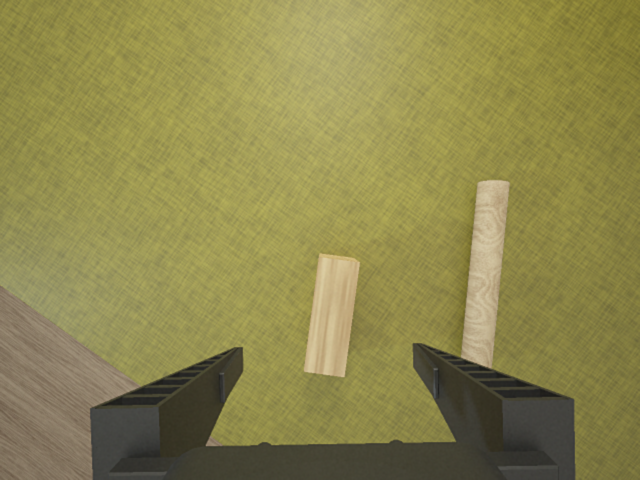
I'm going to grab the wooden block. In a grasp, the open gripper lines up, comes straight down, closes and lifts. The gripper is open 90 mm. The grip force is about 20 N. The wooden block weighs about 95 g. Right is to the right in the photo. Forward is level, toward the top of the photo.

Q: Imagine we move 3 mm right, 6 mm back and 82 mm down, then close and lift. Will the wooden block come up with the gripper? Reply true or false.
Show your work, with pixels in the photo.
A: Open fingertips: (274, 324) and (385, 321)
Their height above the table: 53 mm
Way in: clear.
Between the pads: nothing. They close 4 mm short of it.
Answer: false

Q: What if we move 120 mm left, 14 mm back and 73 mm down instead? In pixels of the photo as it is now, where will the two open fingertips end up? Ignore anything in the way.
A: (117, 336) and (230, 333)

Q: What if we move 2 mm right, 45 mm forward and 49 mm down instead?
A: (264, 265) and (394, 262)
